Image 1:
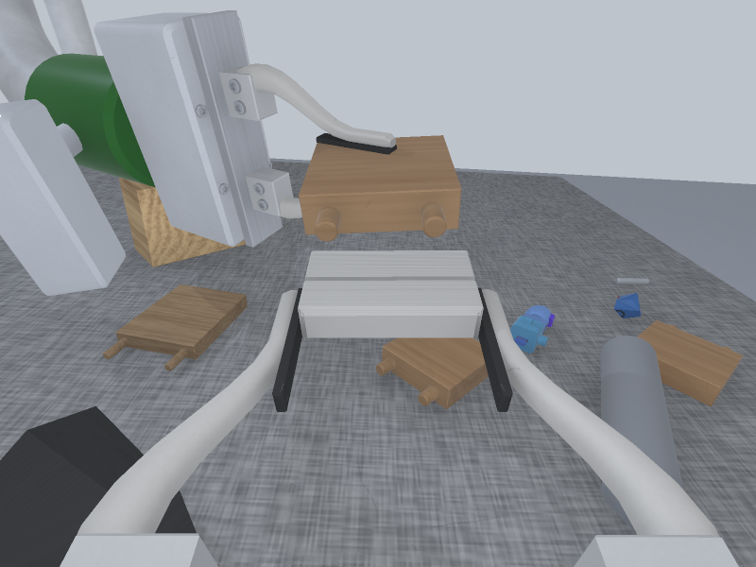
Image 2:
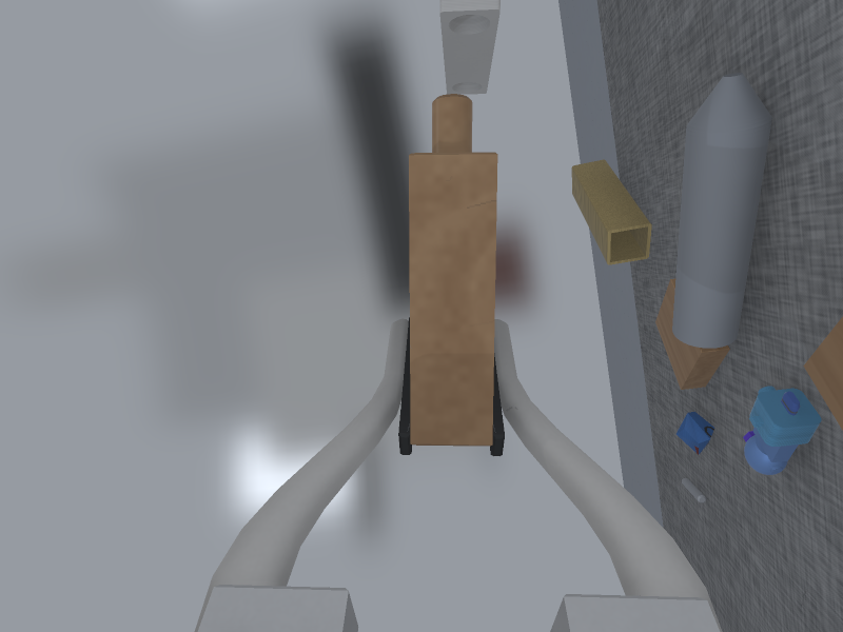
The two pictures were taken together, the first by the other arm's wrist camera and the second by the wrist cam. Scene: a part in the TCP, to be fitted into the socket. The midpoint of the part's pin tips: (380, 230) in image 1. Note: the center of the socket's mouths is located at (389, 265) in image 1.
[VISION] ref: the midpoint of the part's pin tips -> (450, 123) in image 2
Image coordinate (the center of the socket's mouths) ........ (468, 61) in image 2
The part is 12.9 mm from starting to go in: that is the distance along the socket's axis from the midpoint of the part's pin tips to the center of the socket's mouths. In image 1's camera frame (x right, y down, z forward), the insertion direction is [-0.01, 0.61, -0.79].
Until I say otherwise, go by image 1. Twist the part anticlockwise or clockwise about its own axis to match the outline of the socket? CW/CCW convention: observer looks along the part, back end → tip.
anticlockwise
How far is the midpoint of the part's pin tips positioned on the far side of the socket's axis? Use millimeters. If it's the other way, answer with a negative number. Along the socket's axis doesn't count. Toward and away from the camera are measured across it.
-3.5
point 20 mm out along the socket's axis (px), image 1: (388, 228)
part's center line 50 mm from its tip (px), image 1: (380, 163)
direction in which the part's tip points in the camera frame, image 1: [-0.01, 0.61, -0.79]
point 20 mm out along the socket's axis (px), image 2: (467, 161)
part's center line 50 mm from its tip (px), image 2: (449, 361)
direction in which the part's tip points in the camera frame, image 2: [0.00, -0.99, -0.14]
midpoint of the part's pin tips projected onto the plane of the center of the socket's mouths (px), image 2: (450, 57)
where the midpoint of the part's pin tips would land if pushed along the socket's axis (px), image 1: (380, 255)
